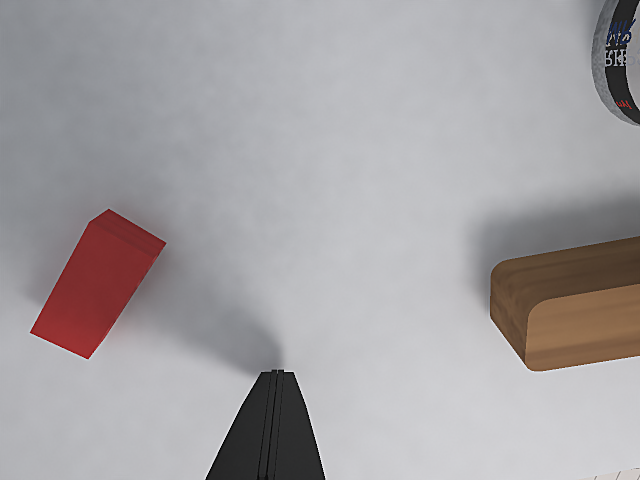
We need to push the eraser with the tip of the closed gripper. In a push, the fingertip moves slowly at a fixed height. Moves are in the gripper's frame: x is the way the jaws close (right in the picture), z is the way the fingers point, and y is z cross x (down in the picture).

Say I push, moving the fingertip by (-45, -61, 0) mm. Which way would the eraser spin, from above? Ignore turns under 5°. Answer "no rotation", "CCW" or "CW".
CCW

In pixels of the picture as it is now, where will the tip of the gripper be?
(131, 240)

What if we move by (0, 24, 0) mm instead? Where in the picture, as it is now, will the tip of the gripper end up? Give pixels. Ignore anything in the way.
(279, 425)
